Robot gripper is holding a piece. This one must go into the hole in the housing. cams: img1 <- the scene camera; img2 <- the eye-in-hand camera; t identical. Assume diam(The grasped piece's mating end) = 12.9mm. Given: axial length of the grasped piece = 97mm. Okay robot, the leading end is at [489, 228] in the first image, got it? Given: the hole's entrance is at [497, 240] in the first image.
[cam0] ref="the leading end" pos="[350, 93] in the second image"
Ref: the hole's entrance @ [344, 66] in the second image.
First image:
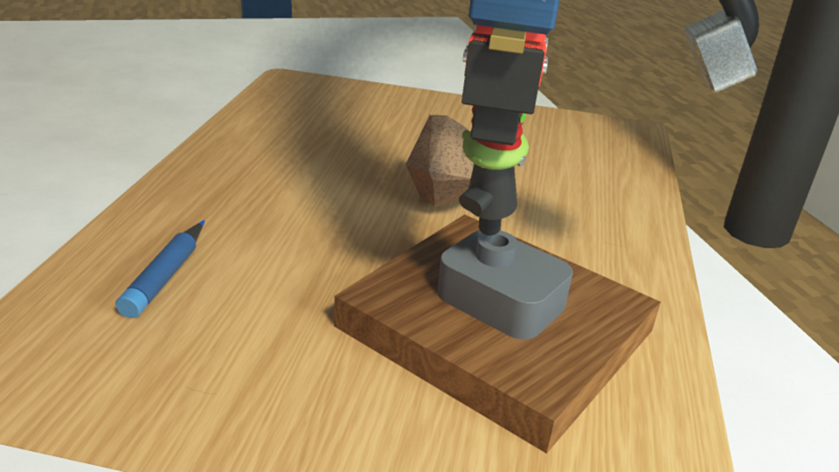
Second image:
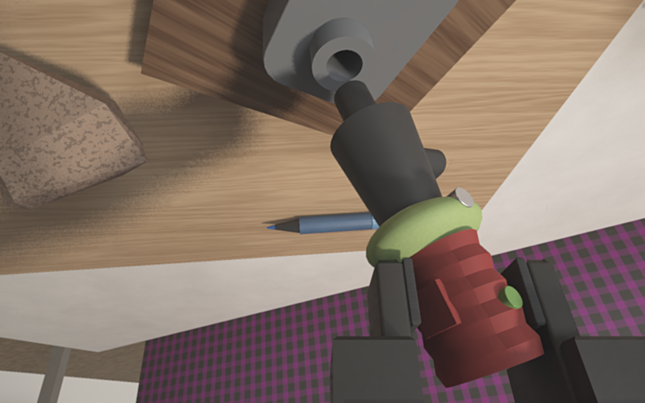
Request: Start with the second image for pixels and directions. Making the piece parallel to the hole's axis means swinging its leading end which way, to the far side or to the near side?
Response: far side
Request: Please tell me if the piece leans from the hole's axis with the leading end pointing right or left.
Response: left
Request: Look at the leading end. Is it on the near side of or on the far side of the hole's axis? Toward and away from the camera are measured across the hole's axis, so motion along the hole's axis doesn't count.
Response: far side
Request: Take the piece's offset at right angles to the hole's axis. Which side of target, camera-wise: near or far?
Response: Far.
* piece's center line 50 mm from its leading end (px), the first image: [494, 160]
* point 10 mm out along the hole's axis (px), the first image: [499, 226]
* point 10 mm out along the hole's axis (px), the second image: [347, 84]
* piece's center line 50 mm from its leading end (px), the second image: [408, 208]
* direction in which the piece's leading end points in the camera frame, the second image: [-0.31, -0.82, 0.47]
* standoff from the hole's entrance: 8.4 mm
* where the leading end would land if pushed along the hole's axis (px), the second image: [347, 78]
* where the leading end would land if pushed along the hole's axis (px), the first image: [487, 240]
